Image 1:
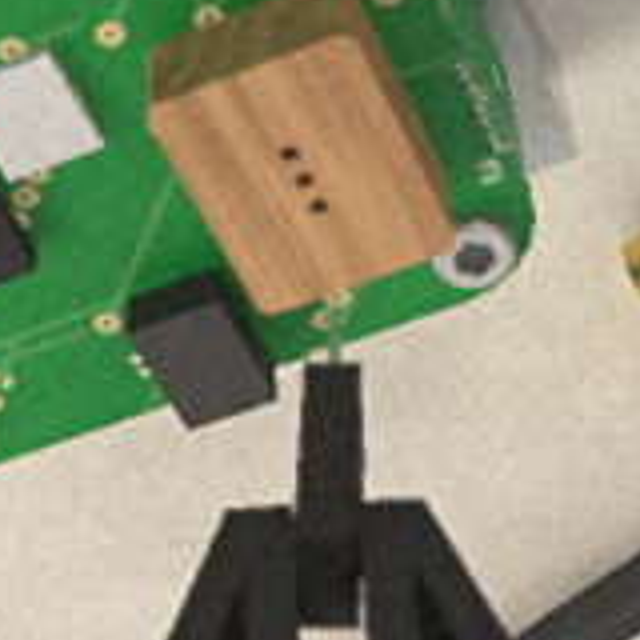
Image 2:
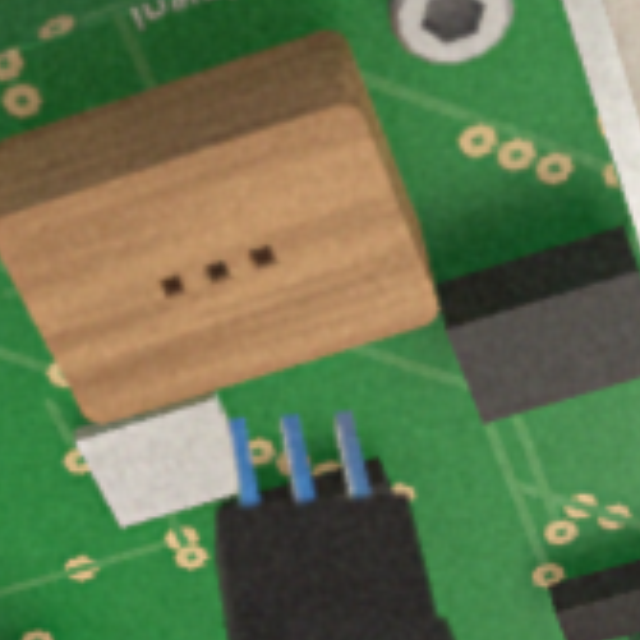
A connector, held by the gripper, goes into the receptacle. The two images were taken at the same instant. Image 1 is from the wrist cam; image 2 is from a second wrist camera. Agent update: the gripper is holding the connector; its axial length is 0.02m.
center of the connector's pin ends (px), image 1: (338, 337)
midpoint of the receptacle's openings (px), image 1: (305, 181)
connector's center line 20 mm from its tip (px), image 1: (326, 580)
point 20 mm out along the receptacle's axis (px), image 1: (320, 378)
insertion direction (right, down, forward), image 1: [-0.01, -0.63, 0.78]
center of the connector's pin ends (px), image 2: (289, 420)
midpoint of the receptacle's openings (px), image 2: (216, 272)
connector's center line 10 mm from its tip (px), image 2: (322, 588)
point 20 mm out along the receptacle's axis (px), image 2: (244, 542)
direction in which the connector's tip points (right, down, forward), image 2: [-0.07, -0.65, 0.76]
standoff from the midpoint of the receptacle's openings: 13.4 mm
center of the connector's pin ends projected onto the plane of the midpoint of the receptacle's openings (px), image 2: (266, 249)
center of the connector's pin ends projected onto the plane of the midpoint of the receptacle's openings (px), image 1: (327, 209)

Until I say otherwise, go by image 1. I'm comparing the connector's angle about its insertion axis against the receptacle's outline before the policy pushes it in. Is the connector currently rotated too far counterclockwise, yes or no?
No.

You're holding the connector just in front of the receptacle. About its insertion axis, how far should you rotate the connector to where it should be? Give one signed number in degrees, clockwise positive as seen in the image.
-20°

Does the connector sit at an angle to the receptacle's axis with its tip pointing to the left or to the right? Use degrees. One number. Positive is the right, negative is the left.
6

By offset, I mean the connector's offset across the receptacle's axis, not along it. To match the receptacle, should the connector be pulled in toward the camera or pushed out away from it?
Pulled in

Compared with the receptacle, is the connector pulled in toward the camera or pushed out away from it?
Pushed out

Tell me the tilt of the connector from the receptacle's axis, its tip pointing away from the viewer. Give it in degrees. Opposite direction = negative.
-3

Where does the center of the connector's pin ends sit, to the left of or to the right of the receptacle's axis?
right

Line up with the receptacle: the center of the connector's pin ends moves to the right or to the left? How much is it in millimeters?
left, 1.4 mm
